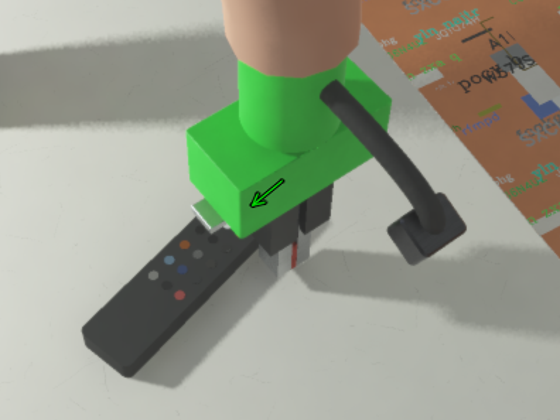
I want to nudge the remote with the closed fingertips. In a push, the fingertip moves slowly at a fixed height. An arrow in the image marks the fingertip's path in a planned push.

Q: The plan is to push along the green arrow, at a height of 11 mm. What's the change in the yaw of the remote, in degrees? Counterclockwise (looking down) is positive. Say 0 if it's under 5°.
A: 0
